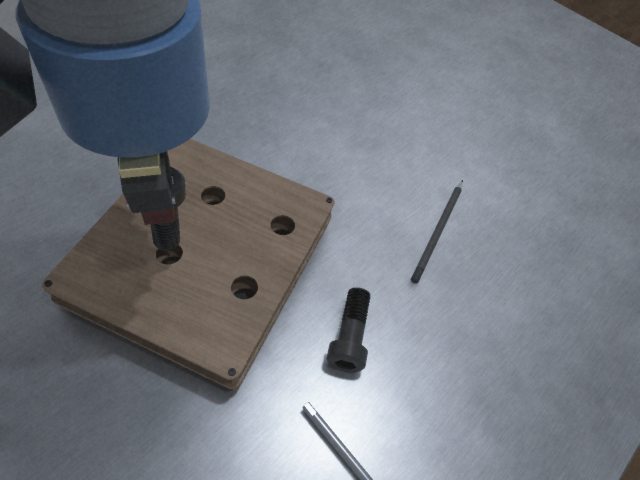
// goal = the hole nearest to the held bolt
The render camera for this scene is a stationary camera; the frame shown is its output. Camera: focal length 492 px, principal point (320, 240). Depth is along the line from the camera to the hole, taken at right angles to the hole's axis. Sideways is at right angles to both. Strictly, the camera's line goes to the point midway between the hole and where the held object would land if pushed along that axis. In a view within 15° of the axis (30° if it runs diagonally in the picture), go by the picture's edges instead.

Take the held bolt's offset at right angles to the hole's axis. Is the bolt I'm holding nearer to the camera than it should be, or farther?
It's nearer than it should be.

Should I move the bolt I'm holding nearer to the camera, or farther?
I should move it farther.

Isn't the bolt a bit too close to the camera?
Yes

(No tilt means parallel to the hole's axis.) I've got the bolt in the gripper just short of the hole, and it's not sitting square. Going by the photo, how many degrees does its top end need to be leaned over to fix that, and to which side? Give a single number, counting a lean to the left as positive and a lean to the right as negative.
4.9°
